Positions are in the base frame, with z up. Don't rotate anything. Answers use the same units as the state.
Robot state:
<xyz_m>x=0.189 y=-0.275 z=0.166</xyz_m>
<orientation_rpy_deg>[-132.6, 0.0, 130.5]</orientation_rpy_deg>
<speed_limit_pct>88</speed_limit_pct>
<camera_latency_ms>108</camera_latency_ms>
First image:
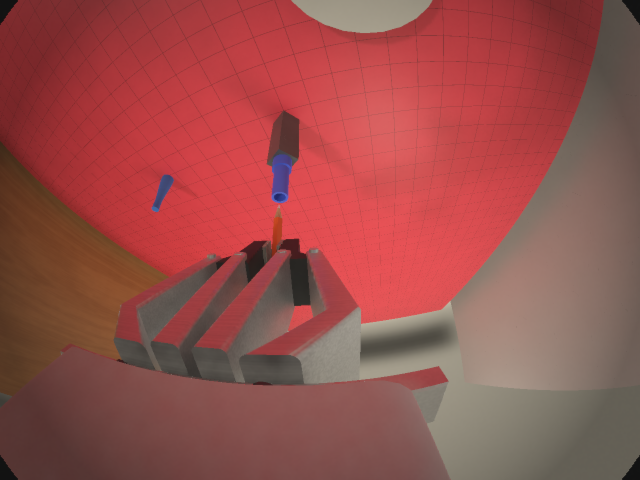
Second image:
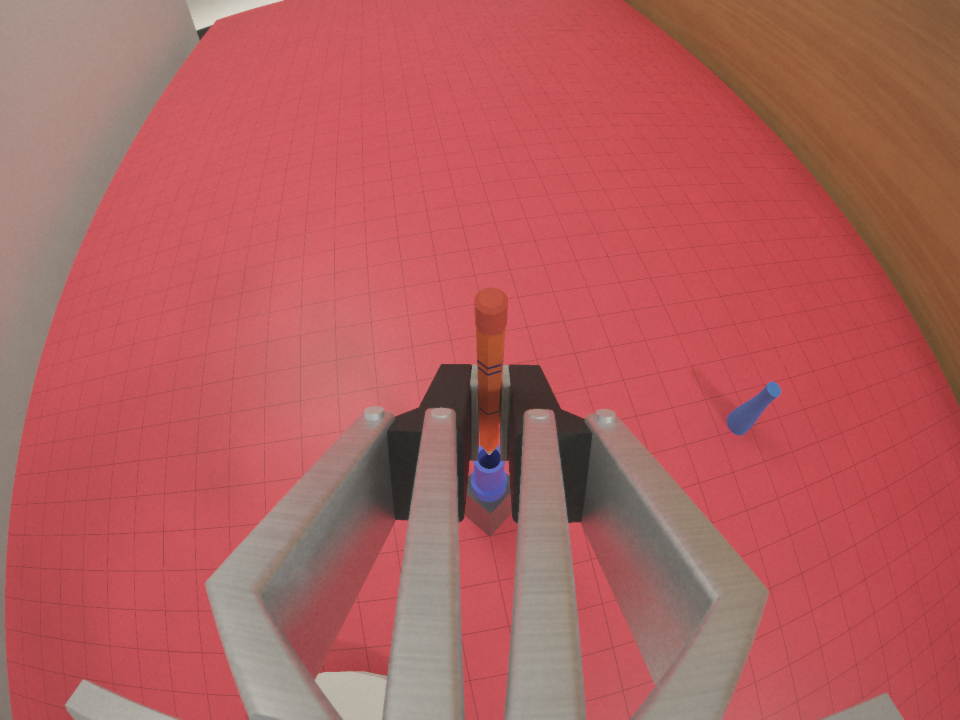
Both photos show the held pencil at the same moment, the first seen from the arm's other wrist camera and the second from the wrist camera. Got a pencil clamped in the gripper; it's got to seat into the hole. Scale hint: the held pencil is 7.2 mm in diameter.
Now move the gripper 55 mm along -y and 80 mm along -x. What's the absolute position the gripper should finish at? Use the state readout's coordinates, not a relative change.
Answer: x=0.109 y=-0.330 z=0.166
